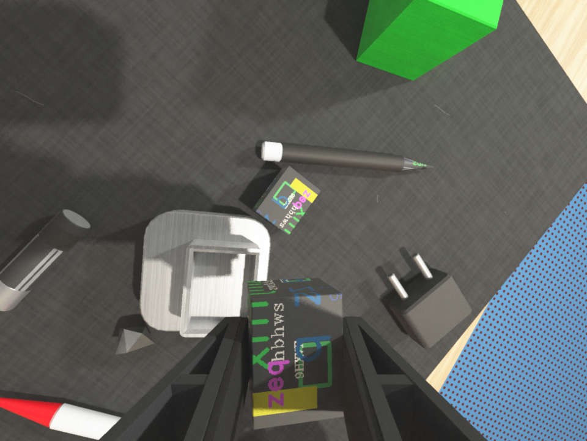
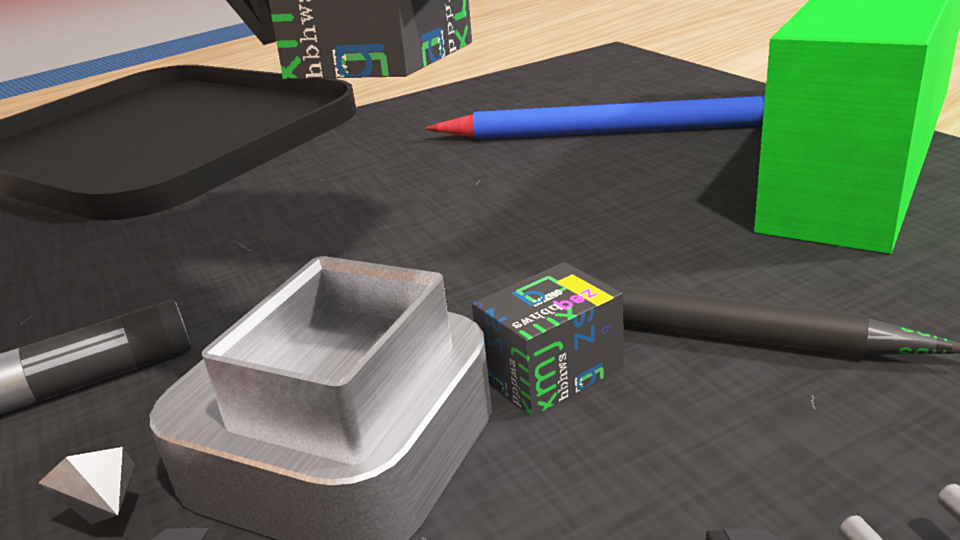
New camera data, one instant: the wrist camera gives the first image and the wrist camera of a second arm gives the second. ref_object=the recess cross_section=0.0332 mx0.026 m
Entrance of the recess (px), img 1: (222, 292)
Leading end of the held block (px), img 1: (284, 328)
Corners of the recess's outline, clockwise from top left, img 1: (193, 251), (256, 255), (249, 330), (186, 330)
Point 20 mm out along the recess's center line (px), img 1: (221, 309)
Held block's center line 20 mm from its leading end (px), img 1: (298, 358)
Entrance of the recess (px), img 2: (328, 312)
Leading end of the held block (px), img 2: (383, 60)
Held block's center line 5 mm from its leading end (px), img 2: (379, 27)
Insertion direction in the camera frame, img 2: [0.10, 0.87, 0.49]
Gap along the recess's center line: 47.4 mm
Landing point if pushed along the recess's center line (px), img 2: (422, 311)
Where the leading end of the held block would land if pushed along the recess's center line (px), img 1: (264, 281)
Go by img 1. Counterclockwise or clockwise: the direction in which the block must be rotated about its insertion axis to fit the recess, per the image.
clockwise
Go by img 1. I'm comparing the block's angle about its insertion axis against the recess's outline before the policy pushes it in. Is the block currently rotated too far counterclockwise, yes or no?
Yes.
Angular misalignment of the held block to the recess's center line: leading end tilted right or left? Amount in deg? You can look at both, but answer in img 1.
0°
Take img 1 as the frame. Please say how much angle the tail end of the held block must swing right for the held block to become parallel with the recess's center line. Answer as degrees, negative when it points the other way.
0
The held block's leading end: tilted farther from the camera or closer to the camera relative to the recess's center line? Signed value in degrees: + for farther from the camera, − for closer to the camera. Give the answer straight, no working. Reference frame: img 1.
5
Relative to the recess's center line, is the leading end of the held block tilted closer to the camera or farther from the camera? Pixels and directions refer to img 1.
Farther
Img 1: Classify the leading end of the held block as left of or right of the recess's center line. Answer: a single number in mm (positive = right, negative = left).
18.4
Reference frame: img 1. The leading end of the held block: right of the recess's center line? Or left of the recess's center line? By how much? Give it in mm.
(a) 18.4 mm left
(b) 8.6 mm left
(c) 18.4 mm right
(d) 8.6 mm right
c
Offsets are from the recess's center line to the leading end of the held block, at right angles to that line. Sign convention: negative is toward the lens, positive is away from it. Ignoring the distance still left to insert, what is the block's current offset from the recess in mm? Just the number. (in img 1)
-0.9
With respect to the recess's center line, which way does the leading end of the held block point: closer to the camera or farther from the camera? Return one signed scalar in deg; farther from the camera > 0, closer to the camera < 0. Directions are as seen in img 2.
-5
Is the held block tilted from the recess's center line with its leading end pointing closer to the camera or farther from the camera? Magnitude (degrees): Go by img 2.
Closer, 5°
